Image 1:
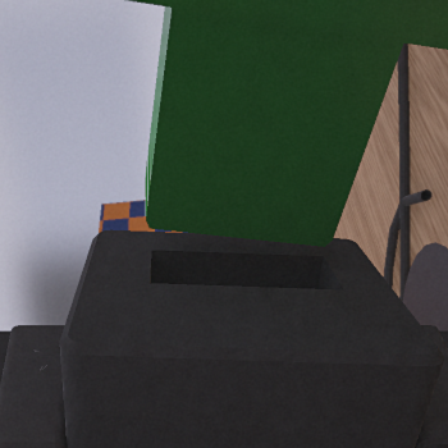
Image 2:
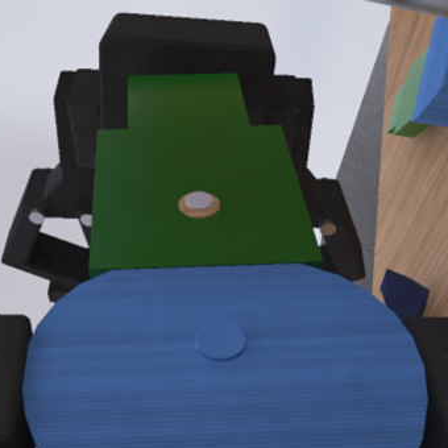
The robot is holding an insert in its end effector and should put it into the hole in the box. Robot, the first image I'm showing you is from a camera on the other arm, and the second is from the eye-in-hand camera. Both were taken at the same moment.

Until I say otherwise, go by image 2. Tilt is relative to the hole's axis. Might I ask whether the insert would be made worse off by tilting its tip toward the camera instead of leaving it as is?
Yes
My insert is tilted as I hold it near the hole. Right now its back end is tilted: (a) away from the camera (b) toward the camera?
a
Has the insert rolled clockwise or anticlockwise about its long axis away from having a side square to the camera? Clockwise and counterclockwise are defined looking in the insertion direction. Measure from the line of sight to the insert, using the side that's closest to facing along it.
clockwise
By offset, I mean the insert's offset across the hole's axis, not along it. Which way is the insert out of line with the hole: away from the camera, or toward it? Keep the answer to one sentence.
It is out of line toward the camera.
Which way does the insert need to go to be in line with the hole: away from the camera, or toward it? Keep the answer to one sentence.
It needs to go away from the camera.
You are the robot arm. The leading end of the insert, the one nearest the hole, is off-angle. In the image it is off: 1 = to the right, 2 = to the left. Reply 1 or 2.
2
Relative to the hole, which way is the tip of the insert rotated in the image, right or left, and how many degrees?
Left, 6 degrees
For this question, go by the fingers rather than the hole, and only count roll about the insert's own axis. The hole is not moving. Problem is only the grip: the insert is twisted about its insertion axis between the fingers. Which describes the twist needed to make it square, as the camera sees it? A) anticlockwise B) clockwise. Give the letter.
B
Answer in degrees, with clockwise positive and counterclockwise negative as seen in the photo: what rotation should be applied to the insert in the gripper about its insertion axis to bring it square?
+3°
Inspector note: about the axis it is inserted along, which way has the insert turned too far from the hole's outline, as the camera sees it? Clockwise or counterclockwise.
counterclockwise
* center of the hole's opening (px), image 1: (242, 268)
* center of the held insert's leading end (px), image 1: (233, 218)
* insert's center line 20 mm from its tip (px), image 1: (273, 44)
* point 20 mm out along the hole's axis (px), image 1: (261, 96)
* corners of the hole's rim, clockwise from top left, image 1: (151, 250), (323, 256), (343, 289), (149, 283)
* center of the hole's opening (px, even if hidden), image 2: (187, 109)
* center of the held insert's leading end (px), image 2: (182, 98)
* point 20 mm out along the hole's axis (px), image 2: (184, 141)
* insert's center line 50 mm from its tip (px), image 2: (199, 243)
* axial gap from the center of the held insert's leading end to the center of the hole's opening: 5 mm
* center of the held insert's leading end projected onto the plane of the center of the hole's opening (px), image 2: (183, 90)
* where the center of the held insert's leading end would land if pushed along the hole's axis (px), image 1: (229, 257)
